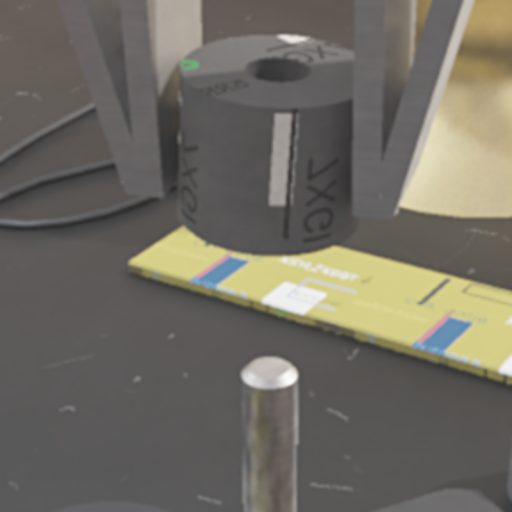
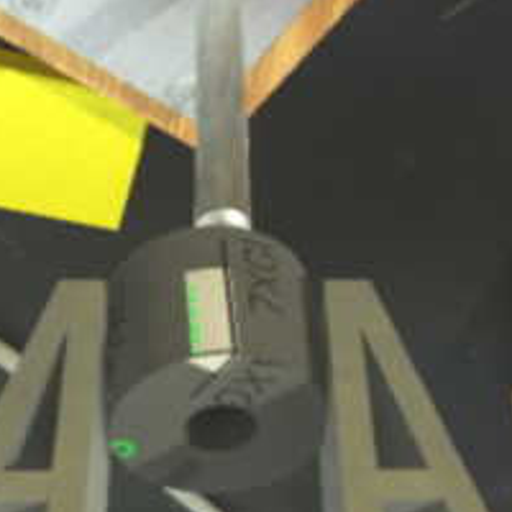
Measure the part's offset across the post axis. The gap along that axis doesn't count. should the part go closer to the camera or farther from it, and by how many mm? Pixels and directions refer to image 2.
farther from the camera, 6.4 mm
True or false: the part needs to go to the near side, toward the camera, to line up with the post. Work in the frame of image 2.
False
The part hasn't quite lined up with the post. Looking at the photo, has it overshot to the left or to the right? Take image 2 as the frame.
It has overshot to the left.
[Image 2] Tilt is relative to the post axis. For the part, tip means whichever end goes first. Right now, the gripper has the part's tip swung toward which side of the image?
Left
